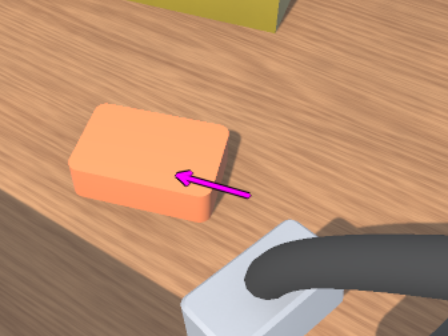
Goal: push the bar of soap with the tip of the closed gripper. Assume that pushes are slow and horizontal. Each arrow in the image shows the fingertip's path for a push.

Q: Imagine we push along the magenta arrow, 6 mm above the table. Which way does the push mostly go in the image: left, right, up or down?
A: left

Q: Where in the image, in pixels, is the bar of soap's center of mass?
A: (151, 160)

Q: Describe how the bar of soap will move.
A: It slides along with almost no turn.
